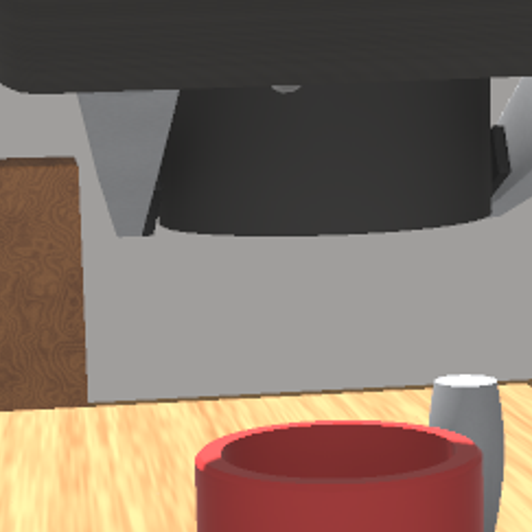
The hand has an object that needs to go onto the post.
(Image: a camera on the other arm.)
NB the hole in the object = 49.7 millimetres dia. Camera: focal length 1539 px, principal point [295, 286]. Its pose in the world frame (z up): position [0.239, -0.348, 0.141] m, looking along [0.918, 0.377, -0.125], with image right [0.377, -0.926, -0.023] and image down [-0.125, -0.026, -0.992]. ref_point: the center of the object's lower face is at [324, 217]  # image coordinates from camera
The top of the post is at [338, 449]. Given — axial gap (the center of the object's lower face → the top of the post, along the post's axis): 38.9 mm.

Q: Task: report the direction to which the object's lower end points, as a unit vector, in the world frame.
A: [0.02, 0.00, -1.00]
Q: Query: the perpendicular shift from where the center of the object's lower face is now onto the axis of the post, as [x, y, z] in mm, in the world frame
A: [2.4, -0.6, 0.0]
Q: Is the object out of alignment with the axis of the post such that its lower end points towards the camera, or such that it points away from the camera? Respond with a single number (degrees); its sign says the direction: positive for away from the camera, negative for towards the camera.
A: 1.0
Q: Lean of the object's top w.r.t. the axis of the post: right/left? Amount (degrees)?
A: left, 0.6°
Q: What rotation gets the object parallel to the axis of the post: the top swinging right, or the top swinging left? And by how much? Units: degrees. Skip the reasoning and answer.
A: right, 0.6°
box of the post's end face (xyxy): [200, 420, 476, 484]
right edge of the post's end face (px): [476, 446]
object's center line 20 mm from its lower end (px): [321, 93]
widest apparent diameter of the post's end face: 276 px
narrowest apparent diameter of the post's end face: 64 px
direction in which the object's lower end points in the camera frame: [0.03, 0.99, 0.14]
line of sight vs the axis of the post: 76.7°
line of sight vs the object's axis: 84.4°
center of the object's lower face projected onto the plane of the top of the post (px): [329, 452]
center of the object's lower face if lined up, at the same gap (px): [333, 216]
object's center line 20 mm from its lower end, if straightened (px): [322, 93]
